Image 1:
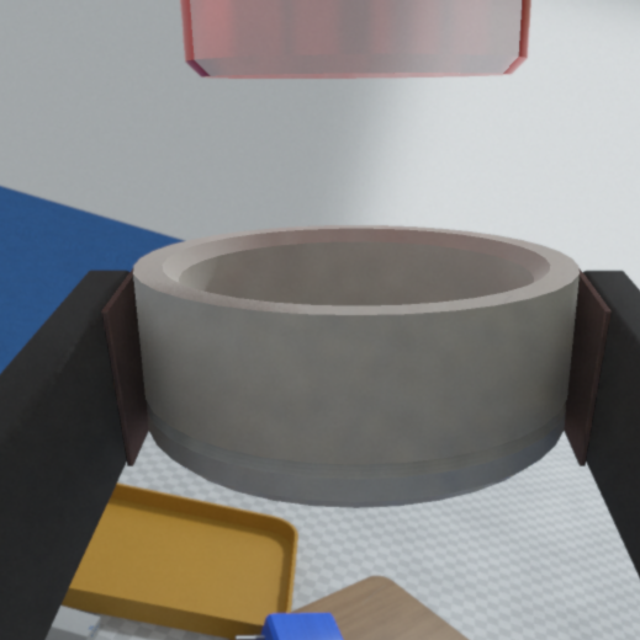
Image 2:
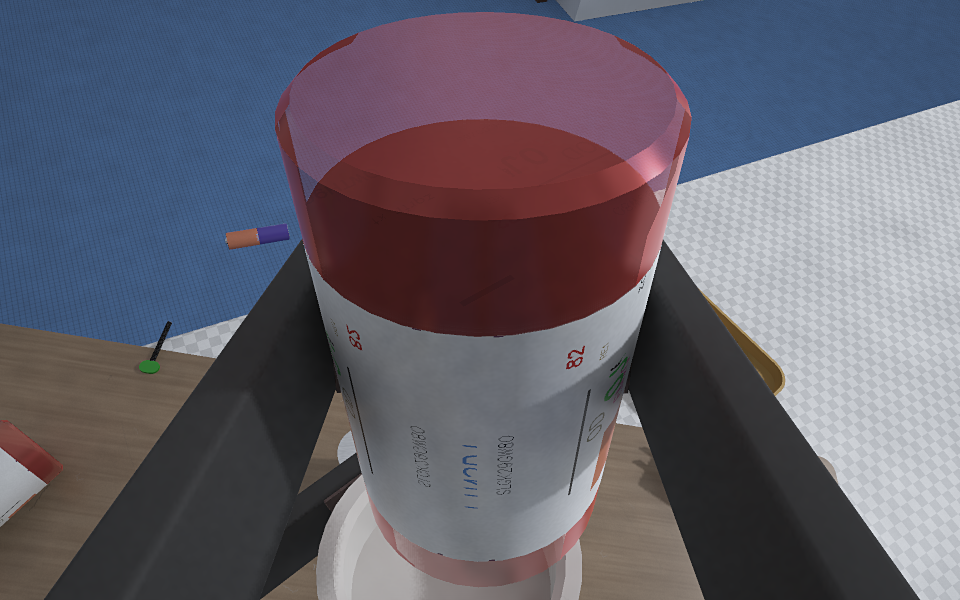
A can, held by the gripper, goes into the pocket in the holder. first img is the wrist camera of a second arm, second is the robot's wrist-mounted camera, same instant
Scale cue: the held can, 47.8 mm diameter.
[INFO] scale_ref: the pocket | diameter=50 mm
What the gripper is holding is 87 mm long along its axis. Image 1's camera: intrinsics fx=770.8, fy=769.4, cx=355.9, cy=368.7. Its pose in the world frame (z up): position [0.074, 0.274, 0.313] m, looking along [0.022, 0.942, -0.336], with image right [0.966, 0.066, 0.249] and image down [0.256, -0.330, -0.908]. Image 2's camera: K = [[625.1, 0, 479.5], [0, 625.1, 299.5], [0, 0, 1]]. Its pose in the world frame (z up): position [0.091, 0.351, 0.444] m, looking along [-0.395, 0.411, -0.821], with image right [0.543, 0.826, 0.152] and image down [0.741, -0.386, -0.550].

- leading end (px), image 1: (356, 76)
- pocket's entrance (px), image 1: (356, 258)
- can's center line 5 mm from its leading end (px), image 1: (356, 38)
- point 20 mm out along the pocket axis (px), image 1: (356, 110)
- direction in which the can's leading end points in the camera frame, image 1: [0.01, 0.94, 0.34]
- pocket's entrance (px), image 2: (450, 551)
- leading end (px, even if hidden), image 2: (482, 475)
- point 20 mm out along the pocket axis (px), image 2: (448, 510)
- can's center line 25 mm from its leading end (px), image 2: (482, 405)
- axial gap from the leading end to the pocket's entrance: 24.6 mm
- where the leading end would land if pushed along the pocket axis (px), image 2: (480, 529)
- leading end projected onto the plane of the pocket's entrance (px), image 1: (356, 246)
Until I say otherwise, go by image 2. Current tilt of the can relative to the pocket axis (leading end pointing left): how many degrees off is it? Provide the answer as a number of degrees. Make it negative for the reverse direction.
-1
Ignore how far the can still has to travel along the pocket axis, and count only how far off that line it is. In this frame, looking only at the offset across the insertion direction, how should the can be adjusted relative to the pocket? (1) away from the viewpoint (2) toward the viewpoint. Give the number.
2
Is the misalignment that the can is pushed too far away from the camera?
Yes
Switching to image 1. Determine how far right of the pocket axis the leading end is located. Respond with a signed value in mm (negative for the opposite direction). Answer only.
0.0
